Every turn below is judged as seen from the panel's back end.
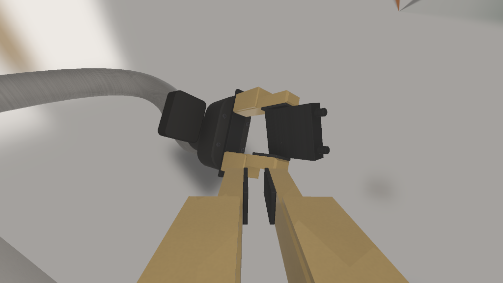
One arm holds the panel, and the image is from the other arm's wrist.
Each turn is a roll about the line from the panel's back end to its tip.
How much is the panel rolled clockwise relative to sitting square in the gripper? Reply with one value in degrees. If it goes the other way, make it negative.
21
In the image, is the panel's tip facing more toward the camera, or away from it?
toward
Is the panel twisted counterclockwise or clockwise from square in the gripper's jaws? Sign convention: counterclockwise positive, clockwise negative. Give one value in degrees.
-21
